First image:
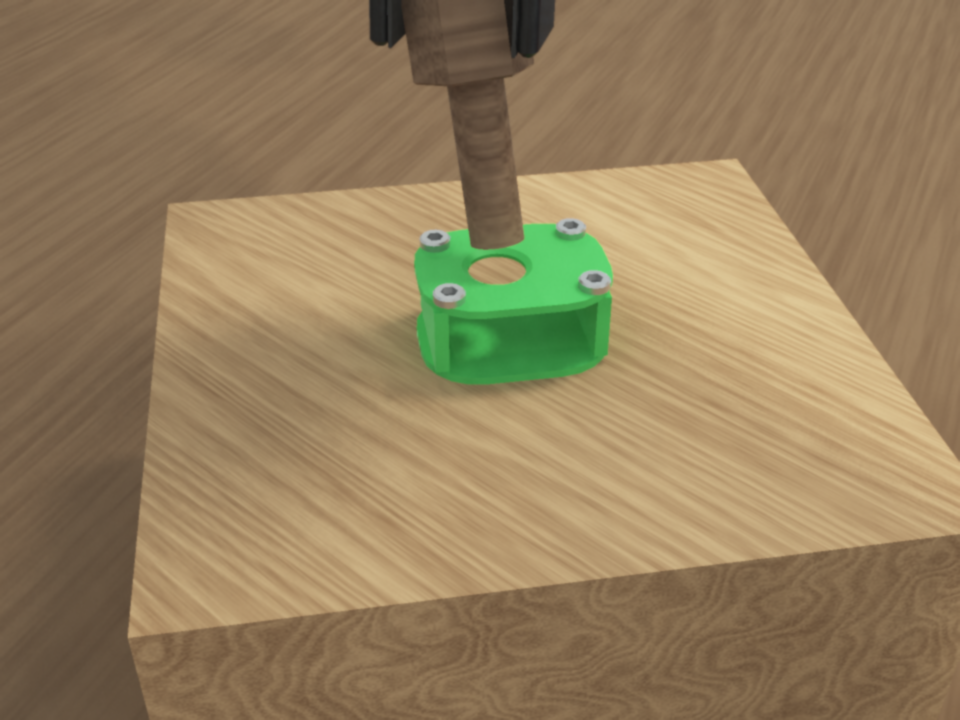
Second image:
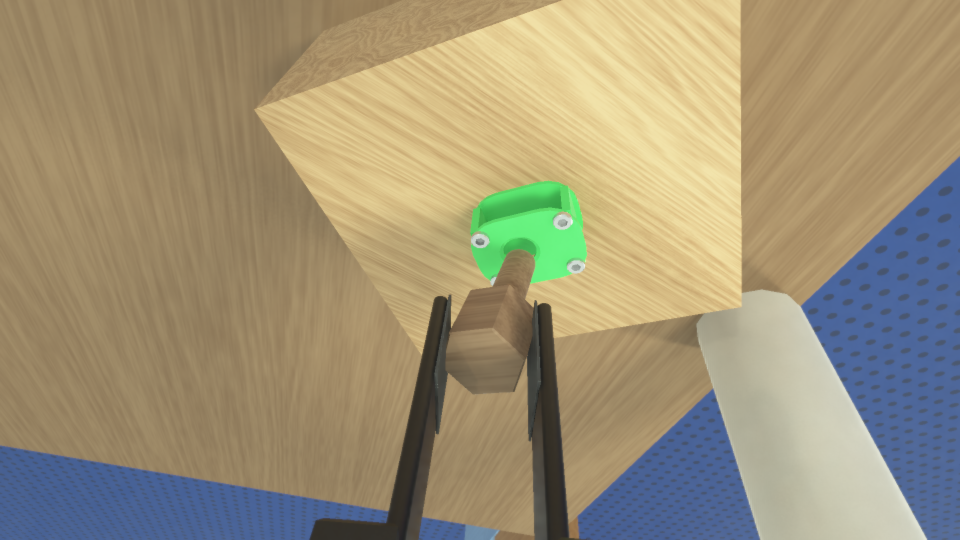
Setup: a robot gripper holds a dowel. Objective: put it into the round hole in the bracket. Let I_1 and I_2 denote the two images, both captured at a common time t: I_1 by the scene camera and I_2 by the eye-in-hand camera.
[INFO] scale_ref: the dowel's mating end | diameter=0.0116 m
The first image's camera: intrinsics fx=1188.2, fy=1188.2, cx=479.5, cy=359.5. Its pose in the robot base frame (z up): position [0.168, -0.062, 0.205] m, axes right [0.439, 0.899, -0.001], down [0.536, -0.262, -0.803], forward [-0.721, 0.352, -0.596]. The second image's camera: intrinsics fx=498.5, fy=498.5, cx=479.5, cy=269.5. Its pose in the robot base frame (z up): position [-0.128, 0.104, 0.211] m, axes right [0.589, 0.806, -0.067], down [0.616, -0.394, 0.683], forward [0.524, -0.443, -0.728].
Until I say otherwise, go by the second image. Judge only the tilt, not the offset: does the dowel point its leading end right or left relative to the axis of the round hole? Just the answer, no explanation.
right
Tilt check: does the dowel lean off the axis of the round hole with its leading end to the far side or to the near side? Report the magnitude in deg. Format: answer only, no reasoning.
14.0° to the far side
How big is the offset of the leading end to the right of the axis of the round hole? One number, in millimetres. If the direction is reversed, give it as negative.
0.0
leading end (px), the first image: (497, 241)
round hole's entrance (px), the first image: (497, 265)
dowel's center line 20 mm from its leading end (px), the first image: (484, 148)
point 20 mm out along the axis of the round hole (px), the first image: (497, 182)
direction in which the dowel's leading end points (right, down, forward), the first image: [0.14, 0.92, 0.36]
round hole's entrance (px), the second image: (519, 252)
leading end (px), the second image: (519, 263)
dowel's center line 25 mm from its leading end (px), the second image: (506, 299)
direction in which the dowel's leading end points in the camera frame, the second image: [0.24, -0.48, 0.84]
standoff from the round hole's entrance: 6.0 mm
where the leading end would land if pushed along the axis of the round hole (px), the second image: (520, 252)
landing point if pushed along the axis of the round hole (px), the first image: (497, 265)
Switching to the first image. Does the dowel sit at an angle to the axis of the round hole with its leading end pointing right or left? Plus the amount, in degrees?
8.1° right
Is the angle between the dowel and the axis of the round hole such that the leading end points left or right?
right
